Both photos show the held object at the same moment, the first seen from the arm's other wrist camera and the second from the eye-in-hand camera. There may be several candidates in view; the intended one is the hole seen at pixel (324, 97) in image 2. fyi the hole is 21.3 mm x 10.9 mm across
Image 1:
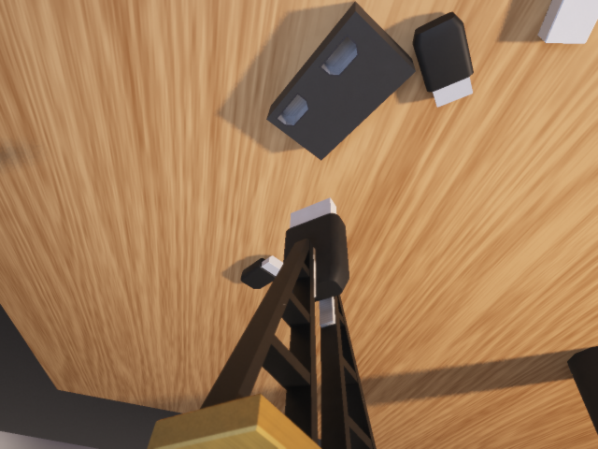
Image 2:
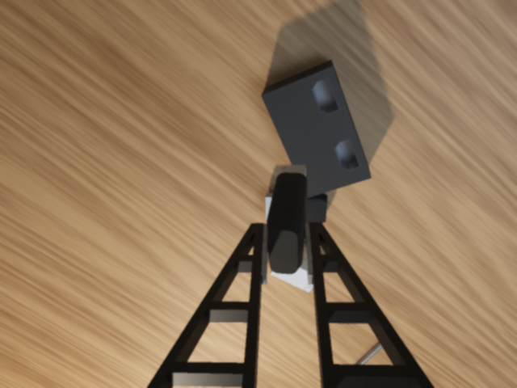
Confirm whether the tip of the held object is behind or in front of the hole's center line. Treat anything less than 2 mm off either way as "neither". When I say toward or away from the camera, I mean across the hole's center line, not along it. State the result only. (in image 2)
Behind
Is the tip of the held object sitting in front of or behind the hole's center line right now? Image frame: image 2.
Behind
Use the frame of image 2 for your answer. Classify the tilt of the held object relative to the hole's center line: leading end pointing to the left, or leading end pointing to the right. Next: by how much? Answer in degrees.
1 degree right
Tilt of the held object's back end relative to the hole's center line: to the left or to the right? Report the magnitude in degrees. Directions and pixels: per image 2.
1 degree left
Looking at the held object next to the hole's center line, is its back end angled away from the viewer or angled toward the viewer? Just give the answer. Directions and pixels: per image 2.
Away
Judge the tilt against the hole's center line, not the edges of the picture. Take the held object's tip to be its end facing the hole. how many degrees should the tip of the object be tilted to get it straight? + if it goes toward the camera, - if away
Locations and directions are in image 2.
-3°
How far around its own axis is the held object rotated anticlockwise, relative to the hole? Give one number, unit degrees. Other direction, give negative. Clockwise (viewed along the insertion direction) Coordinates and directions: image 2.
-22
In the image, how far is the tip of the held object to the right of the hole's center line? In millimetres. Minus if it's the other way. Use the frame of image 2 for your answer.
-14
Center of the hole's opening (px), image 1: [294, 112]
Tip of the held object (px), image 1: [315, 212]
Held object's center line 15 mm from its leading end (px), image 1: [315, 235]
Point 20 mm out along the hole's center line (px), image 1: [290, 128]
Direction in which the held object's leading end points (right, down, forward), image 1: [0.05, -0.70, 0.71]
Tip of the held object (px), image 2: [294, 184]
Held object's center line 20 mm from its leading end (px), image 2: [290, 209]
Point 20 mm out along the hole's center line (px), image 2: [325, 107]
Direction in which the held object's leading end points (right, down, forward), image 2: [0.16, -0.55, 0.82]
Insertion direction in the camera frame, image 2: [0.14, -0.51, 0.85]
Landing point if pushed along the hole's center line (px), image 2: [302, 118]
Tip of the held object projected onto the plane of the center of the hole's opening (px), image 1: [324, 120]
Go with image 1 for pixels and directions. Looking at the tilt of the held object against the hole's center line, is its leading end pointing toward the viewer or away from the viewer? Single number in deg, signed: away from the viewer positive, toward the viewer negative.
1
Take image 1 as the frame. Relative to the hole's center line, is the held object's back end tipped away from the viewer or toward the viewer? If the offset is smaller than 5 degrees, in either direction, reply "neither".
neither
